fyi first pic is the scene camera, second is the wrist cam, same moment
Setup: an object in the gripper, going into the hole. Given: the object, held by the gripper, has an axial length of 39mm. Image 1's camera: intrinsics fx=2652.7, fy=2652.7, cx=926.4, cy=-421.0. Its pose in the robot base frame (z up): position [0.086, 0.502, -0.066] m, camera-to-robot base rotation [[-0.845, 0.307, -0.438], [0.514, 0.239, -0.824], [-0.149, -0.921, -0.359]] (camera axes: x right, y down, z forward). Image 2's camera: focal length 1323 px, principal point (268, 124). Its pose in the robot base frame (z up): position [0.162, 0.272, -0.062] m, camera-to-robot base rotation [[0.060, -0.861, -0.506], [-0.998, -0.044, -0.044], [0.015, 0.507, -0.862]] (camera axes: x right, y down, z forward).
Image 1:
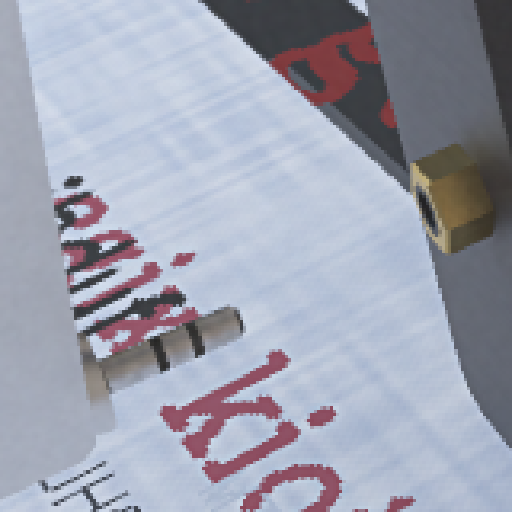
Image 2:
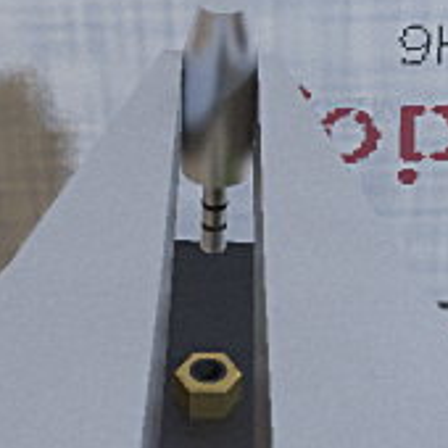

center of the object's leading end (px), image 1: (240, 319)
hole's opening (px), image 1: (427, 210)
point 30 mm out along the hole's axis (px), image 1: (138, 340)
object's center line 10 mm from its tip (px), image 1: (140, 362)
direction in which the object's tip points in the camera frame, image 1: [0.85, -0.28, 0.45]
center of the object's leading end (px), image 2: (212, 248)
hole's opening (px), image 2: (208, 370)
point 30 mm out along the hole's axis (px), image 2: (213, 203)
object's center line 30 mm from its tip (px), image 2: (220, 65)
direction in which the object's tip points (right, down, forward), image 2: [-0.06, 0.85, 0.53]
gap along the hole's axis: 20.4 mm
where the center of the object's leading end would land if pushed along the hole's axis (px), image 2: (209, 358)
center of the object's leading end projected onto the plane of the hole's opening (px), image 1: (432, 232)
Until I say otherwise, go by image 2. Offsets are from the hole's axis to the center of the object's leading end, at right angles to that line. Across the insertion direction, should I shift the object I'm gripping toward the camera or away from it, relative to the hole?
I should shift it toward the camera.
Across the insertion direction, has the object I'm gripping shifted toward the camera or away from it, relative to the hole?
It has shifted away from the camera.
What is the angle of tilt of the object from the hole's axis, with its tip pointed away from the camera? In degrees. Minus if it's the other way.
1
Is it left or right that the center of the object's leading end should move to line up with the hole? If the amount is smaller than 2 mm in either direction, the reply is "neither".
neither
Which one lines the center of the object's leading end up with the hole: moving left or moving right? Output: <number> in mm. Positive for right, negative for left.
-0.1
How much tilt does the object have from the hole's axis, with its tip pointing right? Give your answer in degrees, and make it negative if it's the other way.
0
